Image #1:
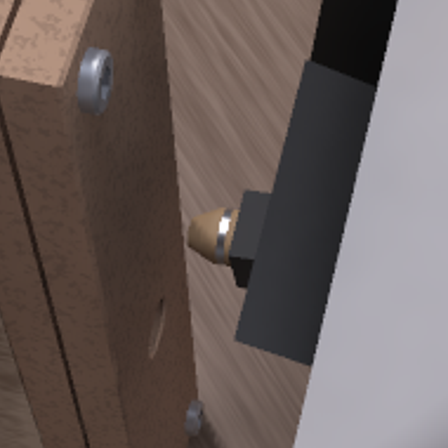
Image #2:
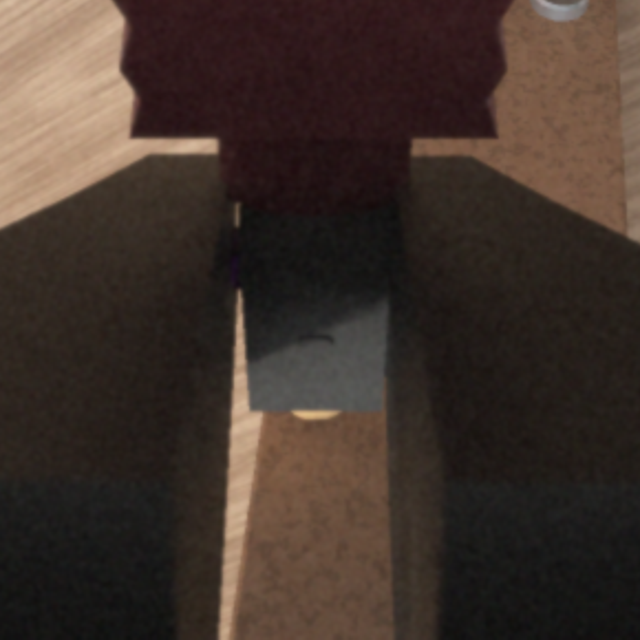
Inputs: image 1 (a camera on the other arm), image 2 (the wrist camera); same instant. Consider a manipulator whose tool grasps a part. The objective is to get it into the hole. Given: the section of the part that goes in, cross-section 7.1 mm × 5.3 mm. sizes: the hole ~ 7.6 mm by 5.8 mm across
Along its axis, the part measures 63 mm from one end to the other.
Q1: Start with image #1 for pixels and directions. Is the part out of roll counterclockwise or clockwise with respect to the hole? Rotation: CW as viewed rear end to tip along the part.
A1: Counterclockwise
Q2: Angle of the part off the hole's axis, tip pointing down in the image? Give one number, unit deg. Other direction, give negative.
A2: 3
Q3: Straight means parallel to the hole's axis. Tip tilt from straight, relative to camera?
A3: 5° away from the camera.
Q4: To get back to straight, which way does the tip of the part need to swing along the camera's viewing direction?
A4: Toward the camera
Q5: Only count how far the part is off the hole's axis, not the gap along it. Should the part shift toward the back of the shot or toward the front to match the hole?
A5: Toward the back
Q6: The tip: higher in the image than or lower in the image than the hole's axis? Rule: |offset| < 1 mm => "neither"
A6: Higher
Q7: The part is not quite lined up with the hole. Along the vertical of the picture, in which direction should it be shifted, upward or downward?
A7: Downward
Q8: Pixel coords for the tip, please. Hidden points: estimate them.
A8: (191, 232)
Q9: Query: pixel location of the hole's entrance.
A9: (157, 327)
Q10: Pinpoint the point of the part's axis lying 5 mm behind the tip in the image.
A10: (230, 237)
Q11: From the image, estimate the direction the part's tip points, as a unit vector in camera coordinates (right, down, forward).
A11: [-0.98, -0.16, 0.13]
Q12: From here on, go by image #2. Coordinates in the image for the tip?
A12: (316, 401)
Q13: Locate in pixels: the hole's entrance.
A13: (450, 342)
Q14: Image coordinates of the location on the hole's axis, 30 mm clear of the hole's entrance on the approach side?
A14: (481, 66)
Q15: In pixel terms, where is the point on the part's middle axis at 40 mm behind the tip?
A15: (314, 44)
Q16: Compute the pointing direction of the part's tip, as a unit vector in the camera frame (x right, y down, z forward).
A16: [-0.01, 0.67, 0.74]
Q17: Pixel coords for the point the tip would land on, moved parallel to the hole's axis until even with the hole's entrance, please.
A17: (316, 419)
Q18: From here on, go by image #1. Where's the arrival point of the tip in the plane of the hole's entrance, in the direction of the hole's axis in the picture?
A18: (173, 228)
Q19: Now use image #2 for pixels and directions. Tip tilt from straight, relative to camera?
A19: 5° away from the camera.
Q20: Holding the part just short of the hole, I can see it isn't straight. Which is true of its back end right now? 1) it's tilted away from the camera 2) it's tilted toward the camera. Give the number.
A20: 2
